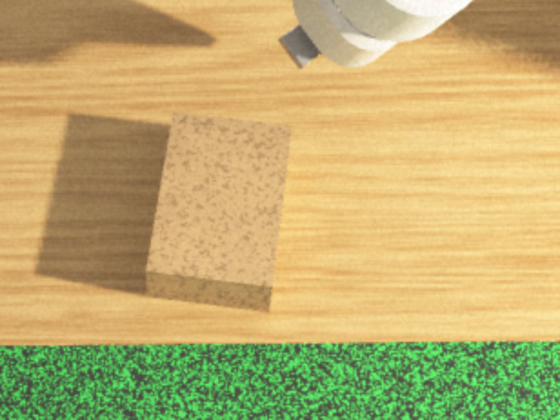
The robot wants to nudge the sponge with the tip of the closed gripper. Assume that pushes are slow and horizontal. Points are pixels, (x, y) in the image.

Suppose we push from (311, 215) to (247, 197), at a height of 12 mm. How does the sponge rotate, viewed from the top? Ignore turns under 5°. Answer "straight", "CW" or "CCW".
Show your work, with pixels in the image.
In the image, it goes mostly left.
The center of mass is at (220, 210).
The push's line passes above the center of mass.
Pushing left, above the center of mass, turns it counterclockwise.
Answer: CCW
